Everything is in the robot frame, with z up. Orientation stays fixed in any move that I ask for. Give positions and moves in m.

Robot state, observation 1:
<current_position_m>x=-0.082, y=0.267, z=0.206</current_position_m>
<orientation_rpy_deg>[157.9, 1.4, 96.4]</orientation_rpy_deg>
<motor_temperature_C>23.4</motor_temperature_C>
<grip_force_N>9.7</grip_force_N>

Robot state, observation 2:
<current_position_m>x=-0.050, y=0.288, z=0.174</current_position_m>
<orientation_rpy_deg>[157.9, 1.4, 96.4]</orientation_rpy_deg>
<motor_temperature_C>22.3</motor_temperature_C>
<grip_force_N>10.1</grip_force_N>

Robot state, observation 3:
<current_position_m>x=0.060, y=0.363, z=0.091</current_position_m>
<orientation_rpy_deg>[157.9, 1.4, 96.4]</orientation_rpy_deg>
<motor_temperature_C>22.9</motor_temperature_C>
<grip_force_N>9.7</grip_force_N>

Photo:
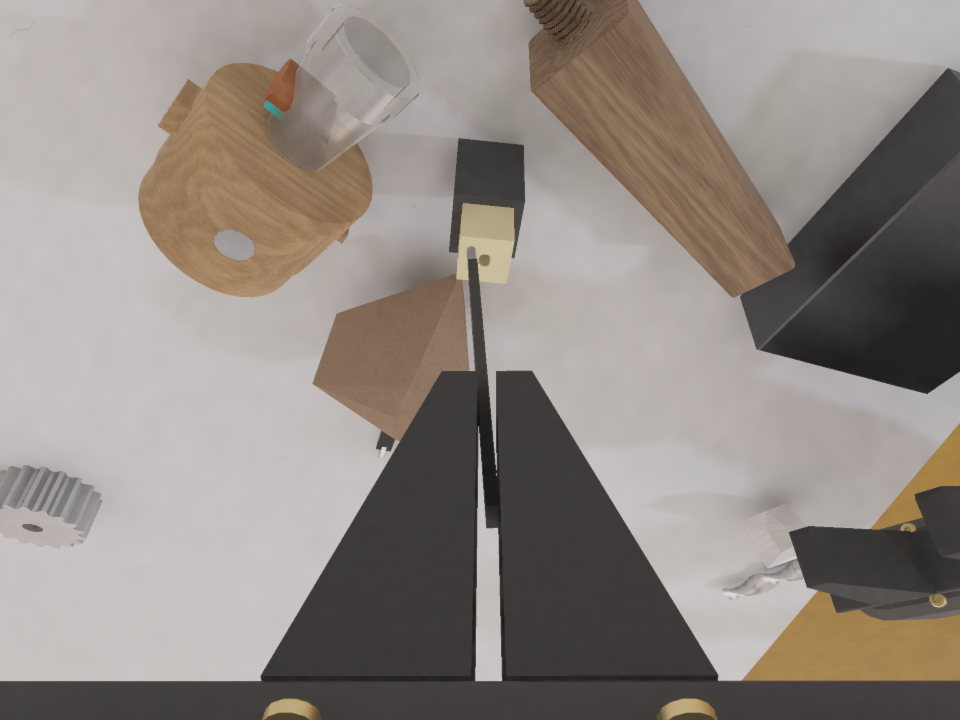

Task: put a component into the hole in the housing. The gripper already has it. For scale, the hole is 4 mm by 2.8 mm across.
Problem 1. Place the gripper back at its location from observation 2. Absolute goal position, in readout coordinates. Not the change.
x=-0.050, y=0.288, z=0.174
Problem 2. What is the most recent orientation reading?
[157.9, 1.4, 96.4]
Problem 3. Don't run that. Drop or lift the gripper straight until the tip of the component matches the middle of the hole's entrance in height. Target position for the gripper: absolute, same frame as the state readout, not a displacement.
x=0.060, y=0.363, z=0.085
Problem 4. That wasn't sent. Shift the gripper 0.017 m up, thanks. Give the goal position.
x=0.060, y=0.363, z=0.108
